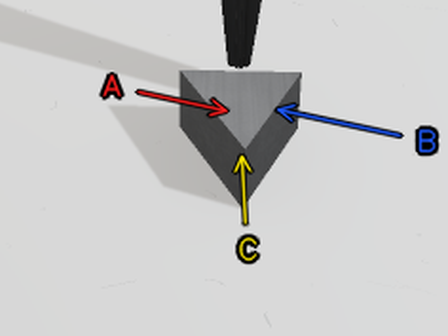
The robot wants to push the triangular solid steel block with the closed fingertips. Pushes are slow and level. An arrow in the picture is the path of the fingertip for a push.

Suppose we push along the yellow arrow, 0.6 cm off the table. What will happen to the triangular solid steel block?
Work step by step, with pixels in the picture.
The push goes from [245, 223] to [242, 156].
In the picture, it goes mostly up.
The center of mass is at [241, 124]. Projected to the push's height, it's at [240, 137].
The push's line passes through the center of mass.
Pushing up, through the center of mass, slides it with almost no turn.
Answer: It slides along with almost no turn.
